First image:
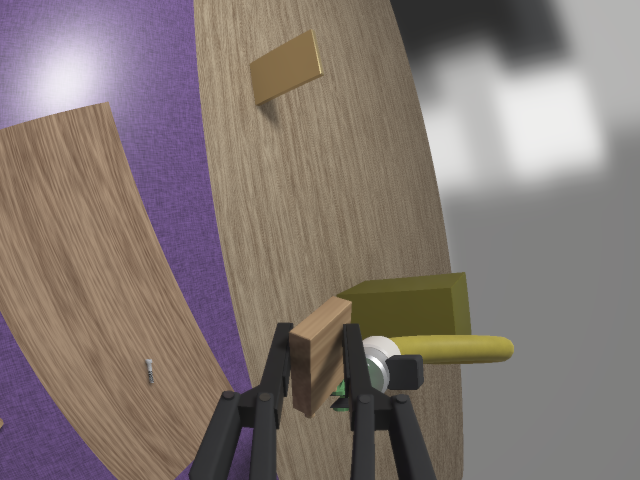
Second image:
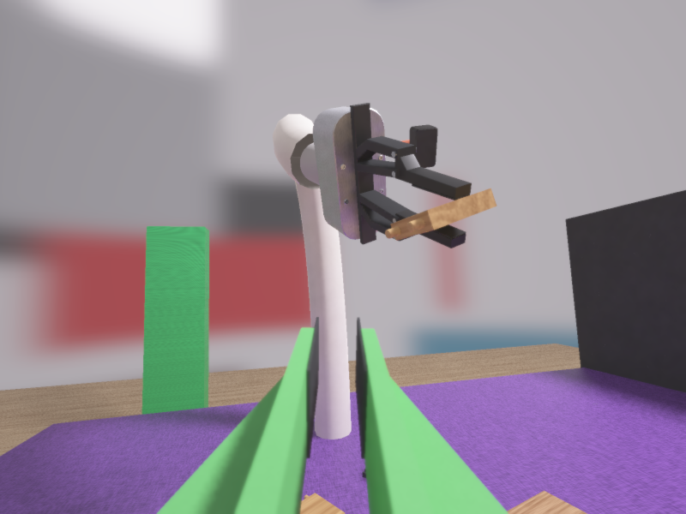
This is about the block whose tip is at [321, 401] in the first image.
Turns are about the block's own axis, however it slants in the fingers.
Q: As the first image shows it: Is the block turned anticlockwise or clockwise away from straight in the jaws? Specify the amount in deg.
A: clockwise, 31°

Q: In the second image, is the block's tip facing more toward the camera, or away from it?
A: toward

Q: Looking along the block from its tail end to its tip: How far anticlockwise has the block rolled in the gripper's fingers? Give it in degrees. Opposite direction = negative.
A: -31

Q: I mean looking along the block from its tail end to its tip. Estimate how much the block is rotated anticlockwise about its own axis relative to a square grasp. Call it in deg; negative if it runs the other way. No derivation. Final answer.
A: -31
